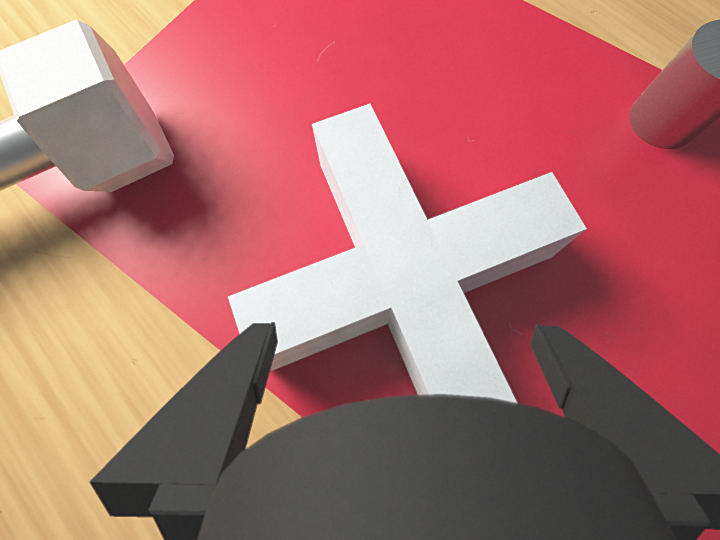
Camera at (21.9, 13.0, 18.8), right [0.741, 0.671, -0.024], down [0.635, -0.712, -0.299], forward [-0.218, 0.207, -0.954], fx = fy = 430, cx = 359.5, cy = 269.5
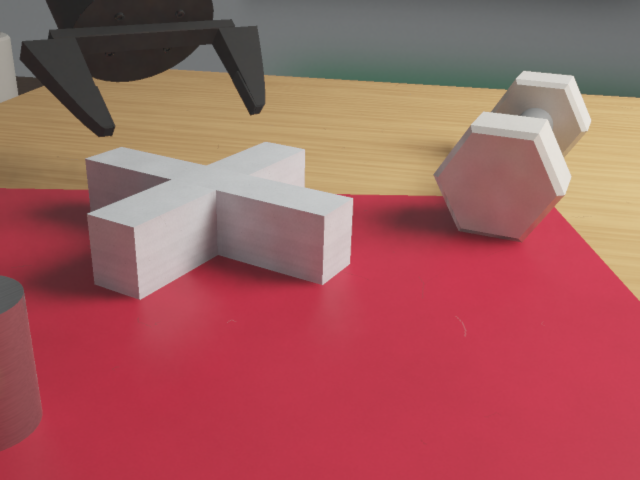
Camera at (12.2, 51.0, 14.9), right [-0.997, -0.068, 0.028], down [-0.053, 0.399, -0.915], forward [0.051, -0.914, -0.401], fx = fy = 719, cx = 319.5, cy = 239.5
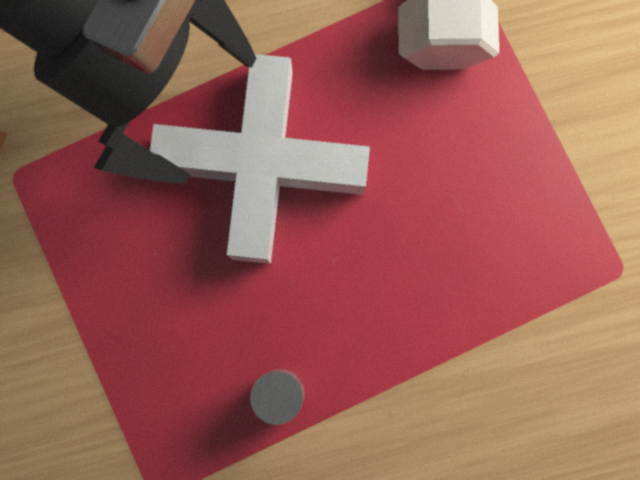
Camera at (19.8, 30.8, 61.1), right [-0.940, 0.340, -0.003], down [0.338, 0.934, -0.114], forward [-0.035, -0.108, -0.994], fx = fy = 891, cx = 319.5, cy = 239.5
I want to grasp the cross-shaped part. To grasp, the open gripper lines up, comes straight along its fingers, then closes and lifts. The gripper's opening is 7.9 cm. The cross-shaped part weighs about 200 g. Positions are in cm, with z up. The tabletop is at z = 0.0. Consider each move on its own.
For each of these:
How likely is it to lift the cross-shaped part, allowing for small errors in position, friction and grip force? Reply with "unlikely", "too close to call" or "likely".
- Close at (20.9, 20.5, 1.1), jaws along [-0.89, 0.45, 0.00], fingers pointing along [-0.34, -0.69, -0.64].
likely
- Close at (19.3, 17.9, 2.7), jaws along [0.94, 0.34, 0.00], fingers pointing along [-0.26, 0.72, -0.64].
too close to call
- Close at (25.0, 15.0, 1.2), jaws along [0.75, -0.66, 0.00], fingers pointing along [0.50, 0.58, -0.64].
unlikely
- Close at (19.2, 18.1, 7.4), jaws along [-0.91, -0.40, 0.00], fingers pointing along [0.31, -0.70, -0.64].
unlikely
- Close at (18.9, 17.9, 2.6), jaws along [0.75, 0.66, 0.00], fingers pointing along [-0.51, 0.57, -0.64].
unlikely
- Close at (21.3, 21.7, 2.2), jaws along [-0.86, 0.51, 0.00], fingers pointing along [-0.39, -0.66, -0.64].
likely
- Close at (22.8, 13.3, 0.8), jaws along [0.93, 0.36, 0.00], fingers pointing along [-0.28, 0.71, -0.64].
unlikely
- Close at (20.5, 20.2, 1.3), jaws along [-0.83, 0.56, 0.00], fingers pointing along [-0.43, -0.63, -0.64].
likely
